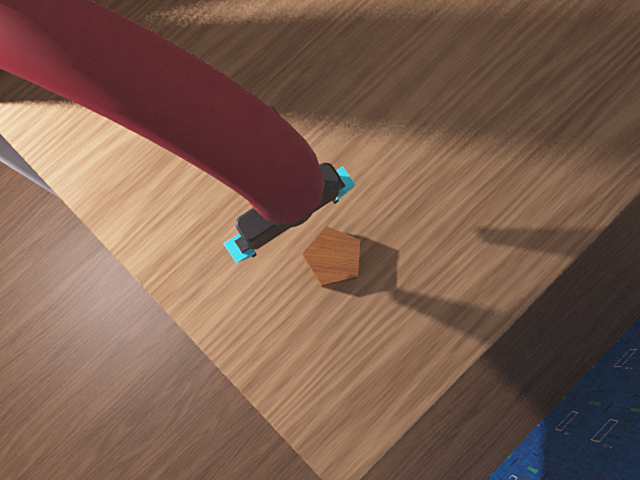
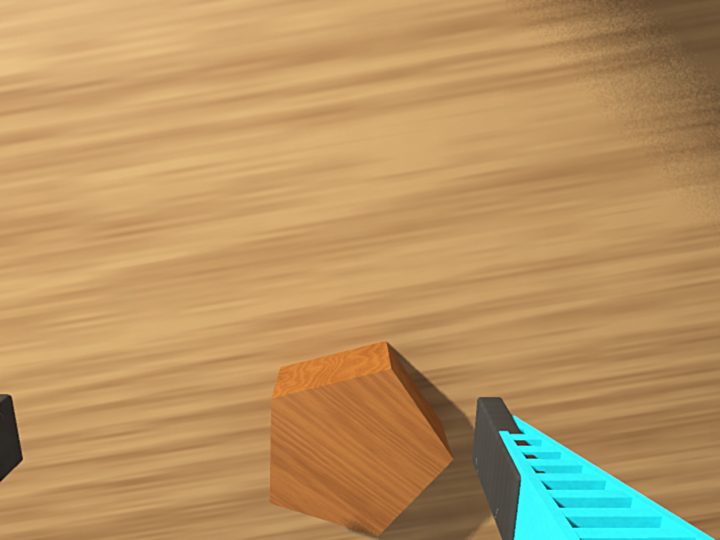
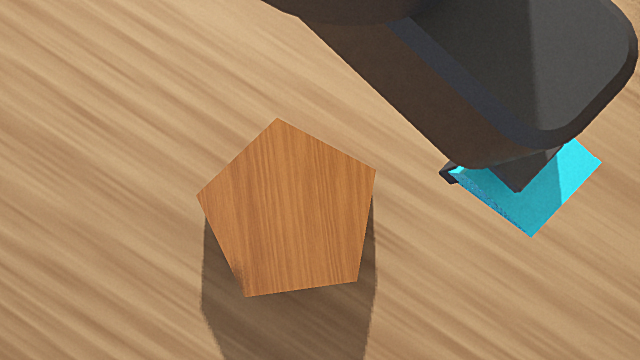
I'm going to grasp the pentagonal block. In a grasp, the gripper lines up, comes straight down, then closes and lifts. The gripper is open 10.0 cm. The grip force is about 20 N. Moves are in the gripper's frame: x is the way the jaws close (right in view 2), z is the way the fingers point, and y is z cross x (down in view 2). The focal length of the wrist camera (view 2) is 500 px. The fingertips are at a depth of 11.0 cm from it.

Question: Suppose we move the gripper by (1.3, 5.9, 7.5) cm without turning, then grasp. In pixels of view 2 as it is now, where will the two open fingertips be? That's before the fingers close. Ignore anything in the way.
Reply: (197, 453) and (449, 454)

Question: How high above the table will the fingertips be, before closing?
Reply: 0.8 cm

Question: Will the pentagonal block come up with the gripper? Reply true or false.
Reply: true

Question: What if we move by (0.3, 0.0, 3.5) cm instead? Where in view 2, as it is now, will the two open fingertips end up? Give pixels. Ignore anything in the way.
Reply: (108, 358) and (455, 360)

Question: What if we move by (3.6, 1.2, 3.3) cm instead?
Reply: (224, 399) and (566, 401)

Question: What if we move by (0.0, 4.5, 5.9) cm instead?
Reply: (144, 445) and (424, 446)

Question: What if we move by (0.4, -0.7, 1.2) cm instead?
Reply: (62, 371) and (479, 374)

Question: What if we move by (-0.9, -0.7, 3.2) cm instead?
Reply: (55, 337) and (415, 340)
